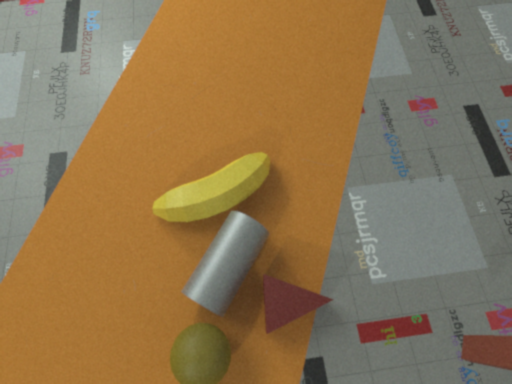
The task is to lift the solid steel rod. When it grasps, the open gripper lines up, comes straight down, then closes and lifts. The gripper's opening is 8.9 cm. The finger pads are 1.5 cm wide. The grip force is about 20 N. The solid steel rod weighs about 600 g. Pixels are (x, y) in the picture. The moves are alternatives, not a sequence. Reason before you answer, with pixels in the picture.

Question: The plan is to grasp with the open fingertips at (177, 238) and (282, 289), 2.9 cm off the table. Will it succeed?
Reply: Way in: clear.
The fingers overlap it by 0.7 cm from their tips.
They meet a corner or a slope.
That's too steep for friction to hold.
Answer: No.

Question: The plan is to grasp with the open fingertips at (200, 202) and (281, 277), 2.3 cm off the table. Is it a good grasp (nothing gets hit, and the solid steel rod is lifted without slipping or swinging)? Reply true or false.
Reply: Way in: a finger hits the banana at (205, 193).
Answer: false
